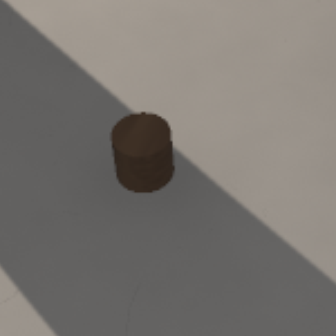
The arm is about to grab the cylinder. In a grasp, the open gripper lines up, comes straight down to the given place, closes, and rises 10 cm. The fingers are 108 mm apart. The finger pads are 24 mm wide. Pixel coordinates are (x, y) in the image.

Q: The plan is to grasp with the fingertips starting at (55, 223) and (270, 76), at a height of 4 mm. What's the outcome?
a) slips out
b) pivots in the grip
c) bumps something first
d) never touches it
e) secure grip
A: e
